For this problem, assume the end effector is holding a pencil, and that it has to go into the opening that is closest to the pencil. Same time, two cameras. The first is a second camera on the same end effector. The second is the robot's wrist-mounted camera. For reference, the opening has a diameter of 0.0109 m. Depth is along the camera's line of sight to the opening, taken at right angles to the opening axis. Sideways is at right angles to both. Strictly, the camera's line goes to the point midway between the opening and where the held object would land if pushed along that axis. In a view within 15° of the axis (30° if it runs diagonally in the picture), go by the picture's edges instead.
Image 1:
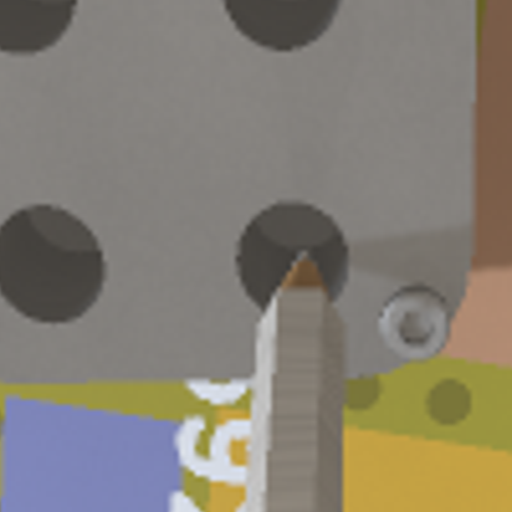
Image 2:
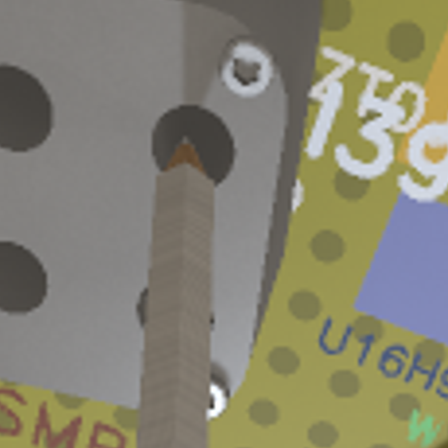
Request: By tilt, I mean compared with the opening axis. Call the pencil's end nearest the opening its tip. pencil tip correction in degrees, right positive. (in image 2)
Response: 10

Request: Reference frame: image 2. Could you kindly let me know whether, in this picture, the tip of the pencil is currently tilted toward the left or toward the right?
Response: The tip is tilted toward the left.

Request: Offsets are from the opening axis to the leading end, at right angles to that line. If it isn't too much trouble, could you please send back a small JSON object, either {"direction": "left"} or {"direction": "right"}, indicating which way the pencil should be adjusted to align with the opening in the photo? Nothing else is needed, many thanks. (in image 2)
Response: {"direction": "right"}

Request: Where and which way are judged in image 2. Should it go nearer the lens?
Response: No

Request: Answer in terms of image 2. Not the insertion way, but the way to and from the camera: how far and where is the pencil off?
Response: 0.9 mm too close to the camera

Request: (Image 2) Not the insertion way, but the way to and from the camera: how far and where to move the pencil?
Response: 0.9 mm farther from the camera
